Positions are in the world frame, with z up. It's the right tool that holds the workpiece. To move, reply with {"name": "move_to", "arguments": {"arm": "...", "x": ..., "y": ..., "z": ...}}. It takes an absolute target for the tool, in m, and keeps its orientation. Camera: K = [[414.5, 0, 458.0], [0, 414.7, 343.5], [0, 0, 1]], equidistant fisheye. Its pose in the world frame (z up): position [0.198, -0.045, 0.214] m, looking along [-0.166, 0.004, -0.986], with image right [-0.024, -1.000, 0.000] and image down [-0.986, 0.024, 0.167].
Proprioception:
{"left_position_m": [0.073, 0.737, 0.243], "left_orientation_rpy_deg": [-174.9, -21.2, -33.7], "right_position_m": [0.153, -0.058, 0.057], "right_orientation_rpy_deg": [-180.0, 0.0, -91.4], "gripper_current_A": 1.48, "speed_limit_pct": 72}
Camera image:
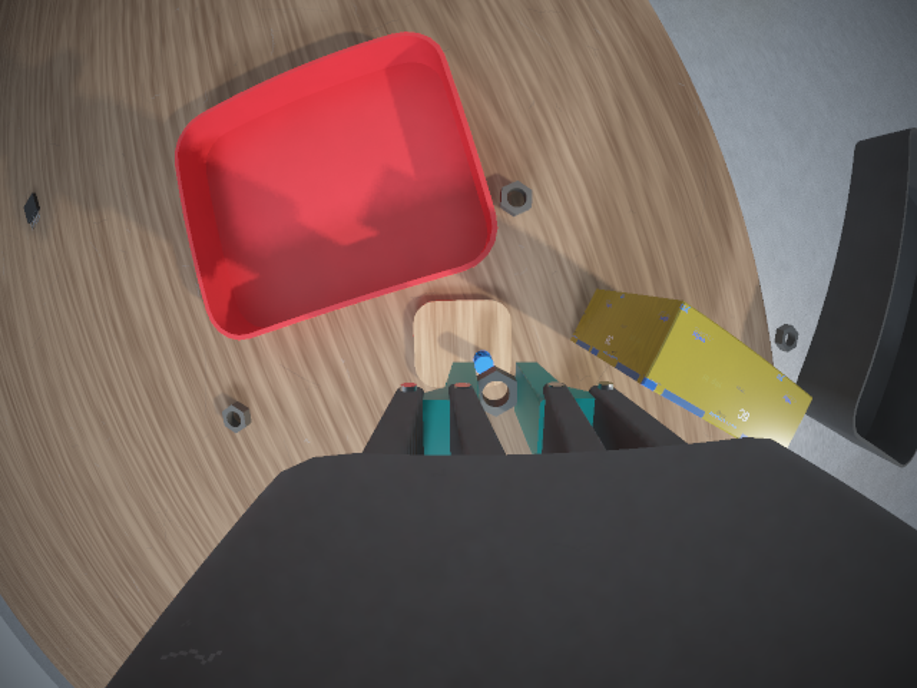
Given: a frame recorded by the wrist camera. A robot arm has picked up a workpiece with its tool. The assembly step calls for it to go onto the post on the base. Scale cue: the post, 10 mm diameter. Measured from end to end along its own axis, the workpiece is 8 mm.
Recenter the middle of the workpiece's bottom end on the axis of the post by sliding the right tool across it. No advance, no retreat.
{"name": "move_to", "arguments": {"arm": "right", "x": 0.153, "y": -0.056, "z": 0.057}}
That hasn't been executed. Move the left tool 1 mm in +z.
{"name": "move_to", "arguments": {"arm": "left", "x": 0.073, "y": 0.737, "z": 0.244}}
